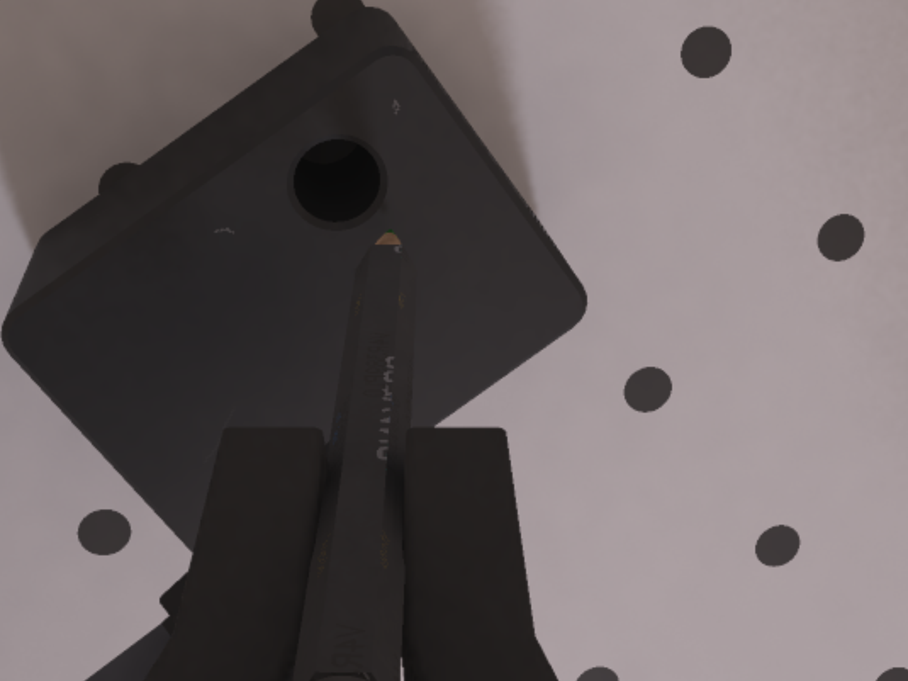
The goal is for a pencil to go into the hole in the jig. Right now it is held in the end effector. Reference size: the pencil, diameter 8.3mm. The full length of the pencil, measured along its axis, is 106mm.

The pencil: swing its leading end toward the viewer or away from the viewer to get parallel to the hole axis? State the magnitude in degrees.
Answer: 0°
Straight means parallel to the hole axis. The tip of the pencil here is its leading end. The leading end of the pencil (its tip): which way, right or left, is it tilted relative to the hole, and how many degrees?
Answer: Right, 9°
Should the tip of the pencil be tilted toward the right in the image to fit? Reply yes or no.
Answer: no
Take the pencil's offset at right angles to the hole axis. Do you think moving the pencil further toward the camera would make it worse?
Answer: No
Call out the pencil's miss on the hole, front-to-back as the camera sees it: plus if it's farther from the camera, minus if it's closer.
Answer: +8.8 mm
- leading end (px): [390, 231]
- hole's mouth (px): [337, 183]
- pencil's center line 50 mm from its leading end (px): [373, 405]
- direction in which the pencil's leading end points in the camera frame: [-0.01, -0.30, 0.96]
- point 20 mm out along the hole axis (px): [348, 229]
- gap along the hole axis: 1.7 mm
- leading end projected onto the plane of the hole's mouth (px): [388, 227]
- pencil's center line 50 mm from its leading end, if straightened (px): [441, 387]
